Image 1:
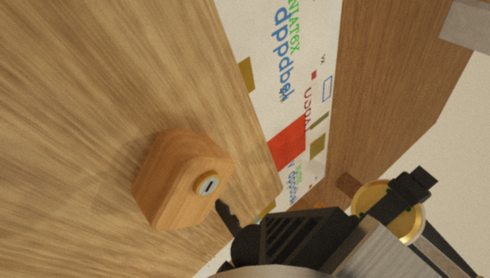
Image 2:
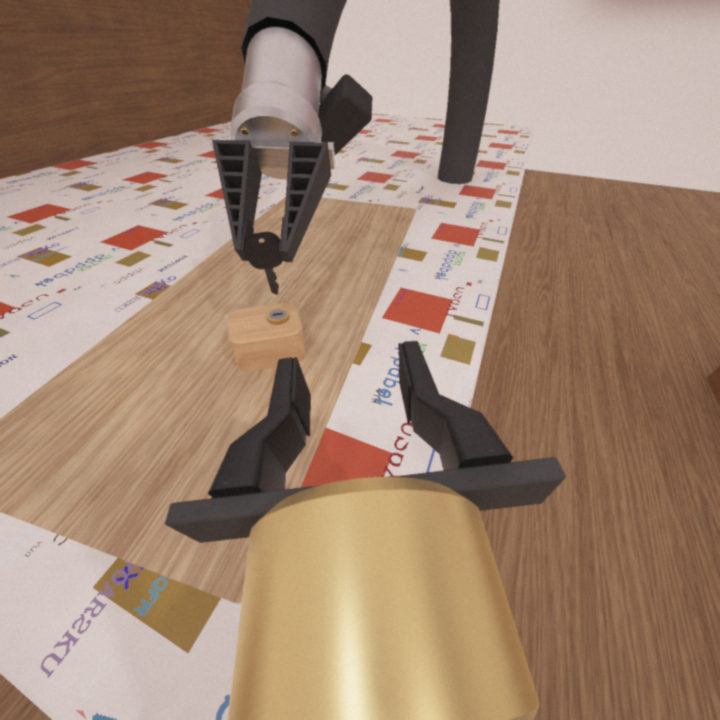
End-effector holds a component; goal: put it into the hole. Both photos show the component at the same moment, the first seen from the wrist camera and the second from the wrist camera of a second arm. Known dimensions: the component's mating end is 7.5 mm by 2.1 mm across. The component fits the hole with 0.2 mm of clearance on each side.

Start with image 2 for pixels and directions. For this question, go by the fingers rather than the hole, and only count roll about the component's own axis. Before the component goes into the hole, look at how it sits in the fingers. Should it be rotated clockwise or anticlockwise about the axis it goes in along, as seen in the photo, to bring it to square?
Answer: It should be rotated clockwise.

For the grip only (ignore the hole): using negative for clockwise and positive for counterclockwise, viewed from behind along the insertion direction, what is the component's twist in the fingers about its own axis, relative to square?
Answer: 17°

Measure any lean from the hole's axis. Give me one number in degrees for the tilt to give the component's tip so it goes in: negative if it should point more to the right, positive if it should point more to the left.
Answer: +5°

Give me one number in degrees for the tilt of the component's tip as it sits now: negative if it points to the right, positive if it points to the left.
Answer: -5°

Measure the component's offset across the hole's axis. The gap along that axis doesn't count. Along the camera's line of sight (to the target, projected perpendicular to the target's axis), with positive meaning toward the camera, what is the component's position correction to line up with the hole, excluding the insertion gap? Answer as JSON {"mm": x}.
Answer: {"mm": 6.2}

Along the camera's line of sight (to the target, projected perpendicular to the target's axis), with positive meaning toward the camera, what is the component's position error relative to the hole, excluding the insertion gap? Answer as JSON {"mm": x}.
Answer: {"mm": -6.2}

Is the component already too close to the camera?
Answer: No

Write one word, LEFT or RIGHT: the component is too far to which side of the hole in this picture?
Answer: RIGHT
